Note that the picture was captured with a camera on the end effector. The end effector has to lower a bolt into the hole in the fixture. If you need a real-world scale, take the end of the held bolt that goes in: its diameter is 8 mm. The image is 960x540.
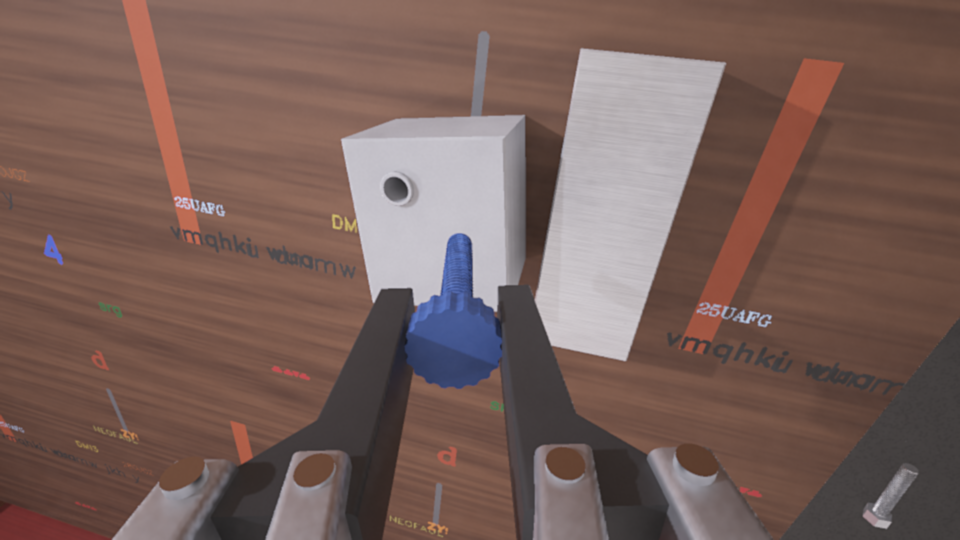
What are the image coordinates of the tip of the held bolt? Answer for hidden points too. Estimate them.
[459, 244]
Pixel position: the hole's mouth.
[395, 189]
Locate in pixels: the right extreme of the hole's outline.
[408, 190]
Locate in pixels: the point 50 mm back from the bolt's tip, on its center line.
[454, 344]
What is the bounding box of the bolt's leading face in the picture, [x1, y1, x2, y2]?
[447, 232, 472, 255]
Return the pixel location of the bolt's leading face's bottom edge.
[459, 255]
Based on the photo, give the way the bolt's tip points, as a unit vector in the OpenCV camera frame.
[-0.01, -0.45, 0.89]
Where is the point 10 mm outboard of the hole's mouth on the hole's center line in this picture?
[383, 198]
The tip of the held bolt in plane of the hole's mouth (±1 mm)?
No
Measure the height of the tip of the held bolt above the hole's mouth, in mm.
17.0 mm
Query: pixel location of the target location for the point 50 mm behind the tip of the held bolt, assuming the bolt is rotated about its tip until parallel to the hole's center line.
[395, 343]
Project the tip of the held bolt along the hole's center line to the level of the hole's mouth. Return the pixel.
[472, 224]
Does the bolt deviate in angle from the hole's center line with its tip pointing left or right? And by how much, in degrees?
Left, 14°
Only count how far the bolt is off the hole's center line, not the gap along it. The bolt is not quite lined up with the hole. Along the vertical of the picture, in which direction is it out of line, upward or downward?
Downward
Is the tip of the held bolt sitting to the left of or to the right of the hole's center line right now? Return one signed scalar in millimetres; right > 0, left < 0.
26.8
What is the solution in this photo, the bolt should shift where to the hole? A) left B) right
A
